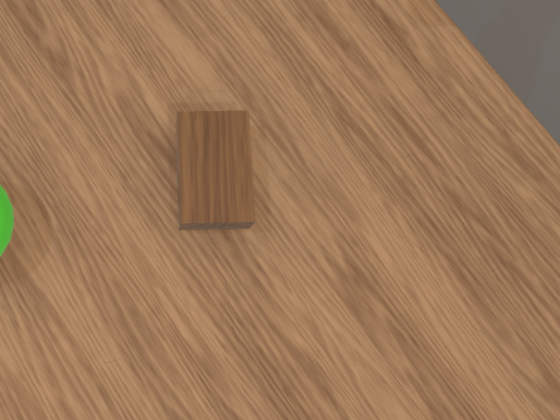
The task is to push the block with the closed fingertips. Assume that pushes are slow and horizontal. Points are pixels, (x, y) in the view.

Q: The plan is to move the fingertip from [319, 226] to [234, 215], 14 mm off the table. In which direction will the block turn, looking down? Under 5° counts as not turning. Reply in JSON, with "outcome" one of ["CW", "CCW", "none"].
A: {"outcome": "CW"}
